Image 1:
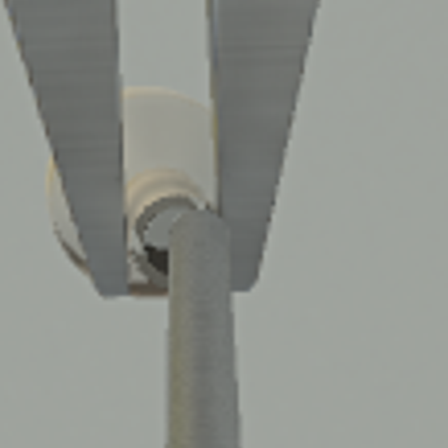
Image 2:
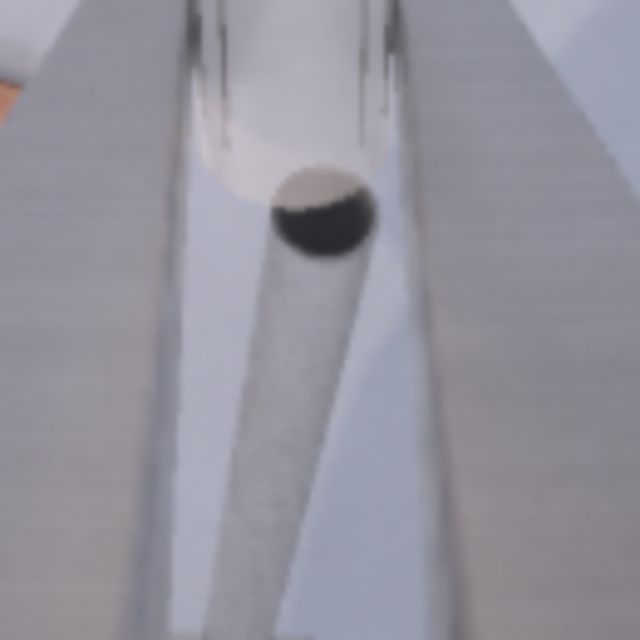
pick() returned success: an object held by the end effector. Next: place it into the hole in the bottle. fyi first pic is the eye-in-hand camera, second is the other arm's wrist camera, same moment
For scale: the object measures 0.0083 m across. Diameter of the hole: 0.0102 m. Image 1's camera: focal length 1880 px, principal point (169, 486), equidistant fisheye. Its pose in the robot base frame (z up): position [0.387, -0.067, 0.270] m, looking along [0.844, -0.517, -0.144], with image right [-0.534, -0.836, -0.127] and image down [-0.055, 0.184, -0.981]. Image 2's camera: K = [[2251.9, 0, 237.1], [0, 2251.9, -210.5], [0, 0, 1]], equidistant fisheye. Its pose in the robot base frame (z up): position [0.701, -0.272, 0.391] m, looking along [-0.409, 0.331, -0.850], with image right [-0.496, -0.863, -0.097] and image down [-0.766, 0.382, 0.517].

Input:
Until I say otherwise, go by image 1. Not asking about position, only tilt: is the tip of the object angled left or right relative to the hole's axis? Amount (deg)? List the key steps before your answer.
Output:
Tip at (198, 236)
50 mm back along its center line: (202, 391)
If it were straight, that would be at (238, 294)
The difference has a component of 34.0 px left
At about 8.73 px/mm, that's 34.0 / 8.73 = 3.9 mm
Its rear end leans asin(3.9 / 50) = 4° that way, so its tip points right
Answer: 4° right
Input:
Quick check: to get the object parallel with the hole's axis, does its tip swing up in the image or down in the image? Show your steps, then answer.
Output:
Tip at (198, 236)
50 mm back along its center line: (202, 391)
If it were straight, that would be at (238, 294)
The difference has a component of 99.5 px down in the image
At about 8.61 px/mm, that's 99.5 / 8.61 = 11.6 mm
Its rear end leans asin(11.6 / 50) = 13° that way, so its tip points up in the image
Answer: down
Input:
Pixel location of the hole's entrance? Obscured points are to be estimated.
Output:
(178, 242)
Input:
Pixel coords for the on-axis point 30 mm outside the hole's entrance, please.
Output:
(197, 273)
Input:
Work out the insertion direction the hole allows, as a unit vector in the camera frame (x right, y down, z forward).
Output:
[-0.07, -0.26, 0.96]
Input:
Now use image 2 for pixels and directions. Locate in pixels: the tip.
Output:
(325, 213)
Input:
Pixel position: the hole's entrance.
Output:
(294, 136)
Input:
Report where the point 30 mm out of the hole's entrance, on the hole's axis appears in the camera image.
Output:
(296, 381)
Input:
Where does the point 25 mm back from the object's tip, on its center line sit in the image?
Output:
(297, 349)
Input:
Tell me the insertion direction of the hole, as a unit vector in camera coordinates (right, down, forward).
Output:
[-0.02, -0.78, -0.62]
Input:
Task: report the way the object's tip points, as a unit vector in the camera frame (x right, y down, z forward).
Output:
[0.06, -0.62, -0.78]
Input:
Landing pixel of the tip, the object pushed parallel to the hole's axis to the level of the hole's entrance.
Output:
(325, 152)
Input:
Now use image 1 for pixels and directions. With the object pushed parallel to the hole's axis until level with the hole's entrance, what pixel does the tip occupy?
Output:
(194, 230)
